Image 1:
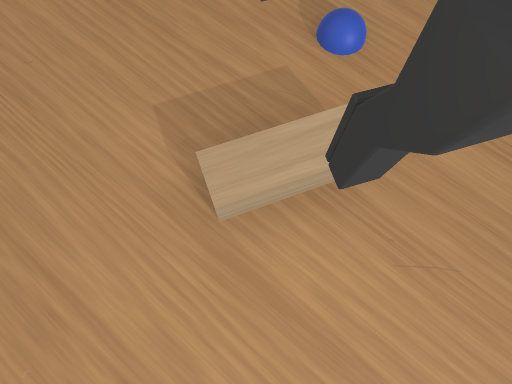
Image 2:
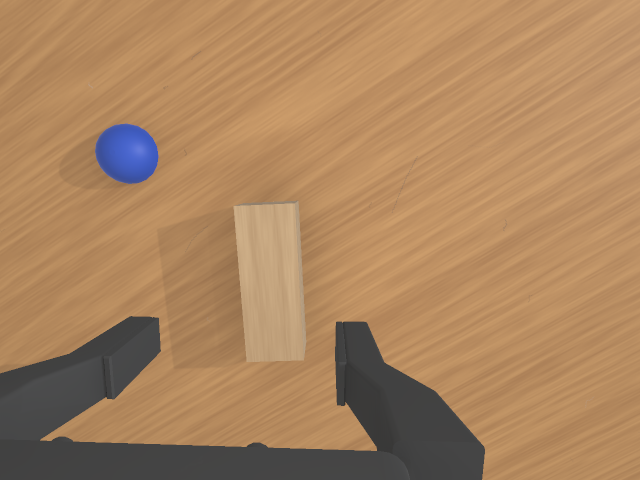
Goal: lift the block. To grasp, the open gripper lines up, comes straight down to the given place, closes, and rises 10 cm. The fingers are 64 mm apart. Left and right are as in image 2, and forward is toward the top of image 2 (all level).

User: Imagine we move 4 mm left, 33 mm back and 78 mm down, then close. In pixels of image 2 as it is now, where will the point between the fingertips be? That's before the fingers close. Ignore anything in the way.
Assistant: [271, 332]

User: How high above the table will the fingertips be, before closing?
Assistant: 10 mm

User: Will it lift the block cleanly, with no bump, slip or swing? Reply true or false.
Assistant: true
